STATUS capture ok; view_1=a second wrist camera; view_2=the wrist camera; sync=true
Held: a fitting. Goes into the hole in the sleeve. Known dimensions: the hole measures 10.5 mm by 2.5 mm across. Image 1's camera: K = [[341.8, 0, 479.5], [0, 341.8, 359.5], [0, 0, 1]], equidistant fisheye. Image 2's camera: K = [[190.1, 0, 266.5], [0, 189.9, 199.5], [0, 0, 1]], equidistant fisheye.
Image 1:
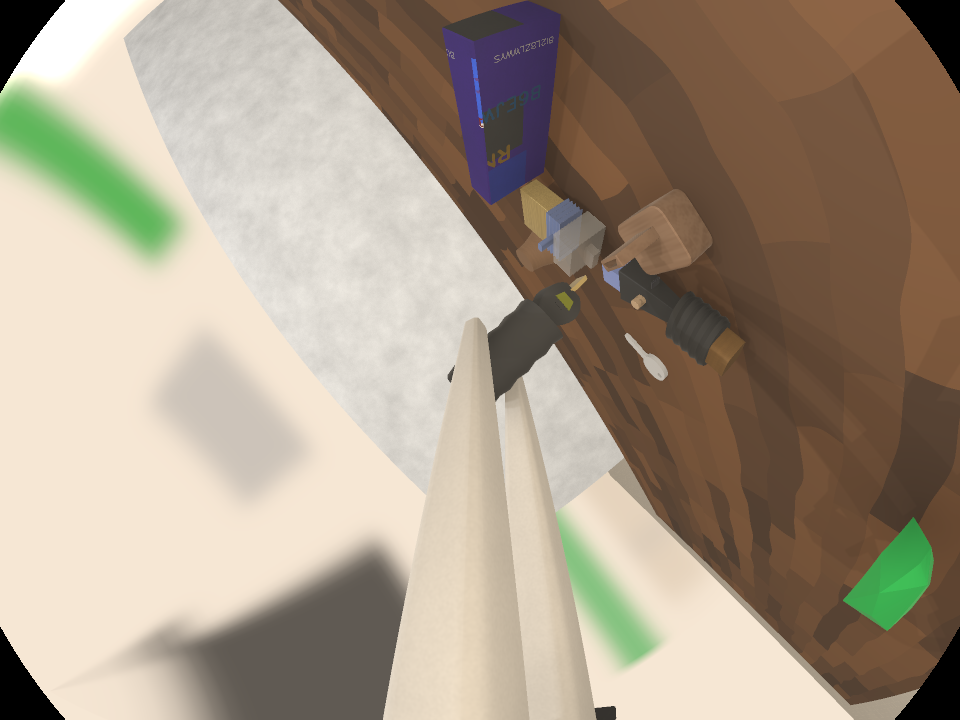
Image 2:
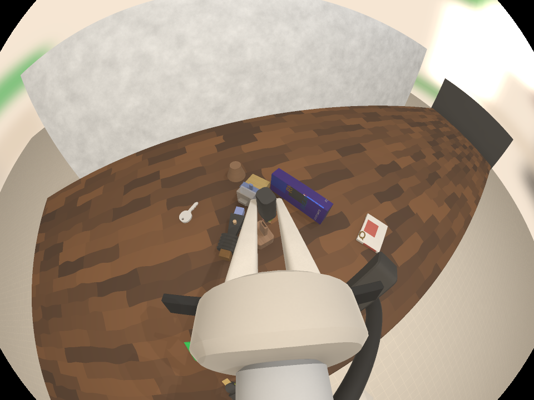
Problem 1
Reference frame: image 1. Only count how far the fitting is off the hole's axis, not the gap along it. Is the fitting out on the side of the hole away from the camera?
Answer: No
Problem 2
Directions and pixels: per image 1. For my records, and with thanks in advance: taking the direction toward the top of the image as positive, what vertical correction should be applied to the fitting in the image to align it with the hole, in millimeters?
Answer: -2.1 mm
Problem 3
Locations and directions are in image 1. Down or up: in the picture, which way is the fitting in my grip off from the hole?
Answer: up
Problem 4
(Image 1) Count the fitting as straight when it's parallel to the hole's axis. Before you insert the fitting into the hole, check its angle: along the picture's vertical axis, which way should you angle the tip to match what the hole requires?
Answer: Down
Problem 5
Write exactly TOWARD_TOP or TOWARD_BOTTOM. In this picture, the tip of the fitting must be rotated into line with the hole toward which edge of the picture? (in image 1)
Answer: TOWARD_BOTTOM
